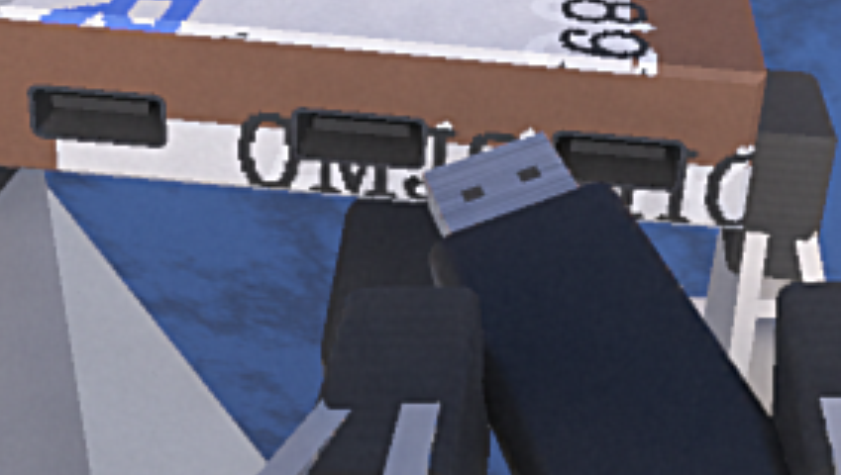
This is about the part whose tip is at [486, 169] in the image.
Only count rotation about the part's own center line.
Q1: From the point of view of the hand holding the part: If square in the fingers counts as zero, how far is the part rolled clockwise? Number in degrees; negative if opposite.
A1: -6.7

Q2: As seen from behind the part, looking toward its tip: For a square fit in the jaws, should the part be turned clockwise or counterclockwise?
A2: clockwise

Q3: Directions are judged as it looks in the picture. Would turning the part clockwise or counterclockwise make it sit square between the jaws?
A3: clockwise

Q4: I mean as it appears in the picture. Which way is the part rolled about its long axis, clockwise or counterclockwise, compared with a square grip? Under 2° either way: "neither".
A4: counterclockwise
